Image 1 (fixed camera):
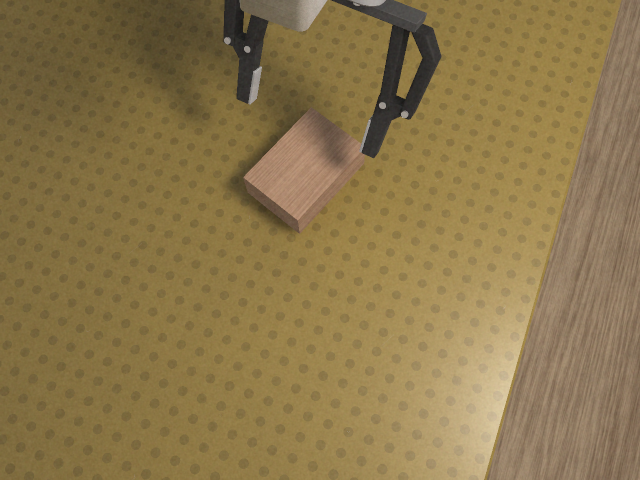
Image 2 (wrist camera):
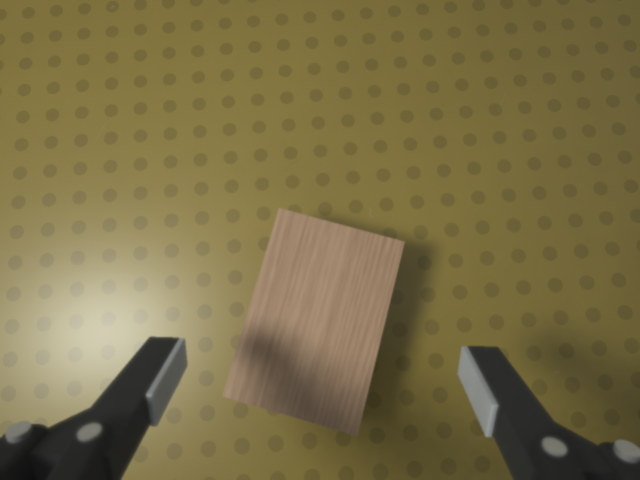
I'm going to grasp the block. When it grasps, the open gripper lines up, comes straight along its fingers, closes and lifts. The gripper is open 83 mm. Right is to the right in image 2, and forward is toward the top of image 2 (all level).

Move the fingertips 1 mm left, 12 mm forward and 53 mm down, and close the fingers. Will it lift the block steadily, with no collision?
Yes
